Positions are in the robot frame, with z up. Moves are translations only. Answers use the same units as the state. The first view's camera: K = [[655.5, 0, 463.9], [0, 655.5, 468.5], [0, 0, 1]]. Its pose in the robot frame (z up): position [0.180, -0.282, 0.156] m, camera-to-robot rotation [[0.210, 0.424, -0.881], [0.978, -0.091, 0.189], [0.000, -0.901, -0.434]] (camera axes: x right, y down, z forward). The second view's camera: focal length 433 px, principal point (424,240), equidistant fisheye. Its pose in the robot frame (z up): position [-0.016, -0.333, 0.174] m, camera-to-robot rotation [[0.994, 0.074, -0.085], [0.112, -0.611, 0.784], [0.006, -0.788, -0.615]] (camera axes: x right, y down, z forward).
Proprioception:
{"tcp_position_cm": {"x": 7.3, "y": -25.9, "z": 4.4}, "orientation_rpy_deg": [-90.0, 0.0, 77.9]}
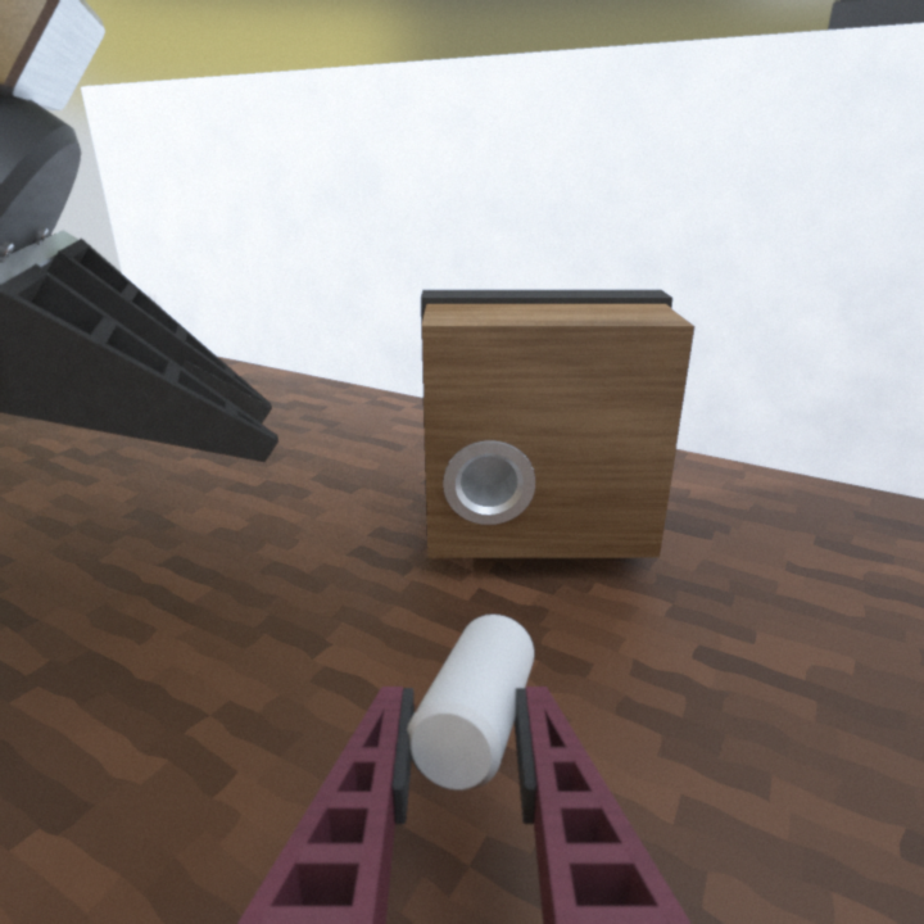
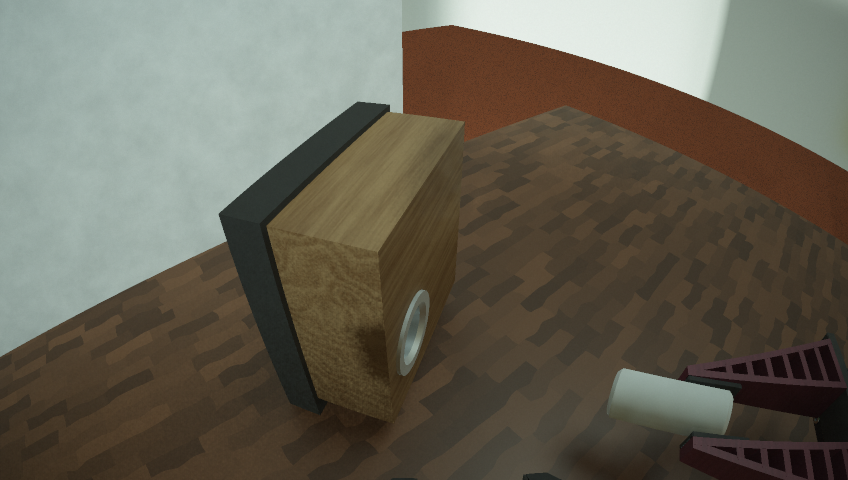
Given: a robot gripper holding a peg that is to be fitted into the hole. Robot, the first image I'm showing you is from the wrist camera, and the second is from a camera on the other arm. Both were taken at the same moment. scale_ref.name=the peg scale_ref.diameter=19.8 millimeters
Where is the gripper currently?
{"x": 7.3, "y": -25.9, "z": 4.4}

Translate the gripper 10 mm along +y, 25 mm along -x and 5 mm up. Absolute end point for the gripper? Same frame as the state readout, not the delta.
{"x": 4.8, "y": -24.9, "z": 4.9}

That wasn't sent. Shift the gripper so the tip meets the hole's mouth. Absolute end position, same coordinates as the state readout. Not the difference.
{"x": -0.5, "y": -24.2, "z": 5.2}
